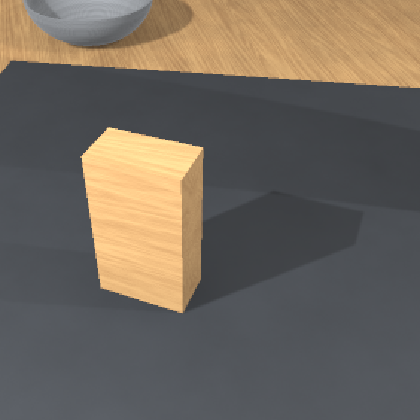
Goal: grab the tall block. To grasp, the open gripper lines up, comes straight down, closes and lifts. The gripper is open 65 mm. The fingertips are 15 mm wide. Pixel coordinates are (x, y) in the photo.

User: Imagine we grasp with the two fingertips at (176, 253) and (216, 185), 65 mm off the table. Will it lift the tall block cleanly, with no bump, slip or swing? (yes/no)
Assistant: yes
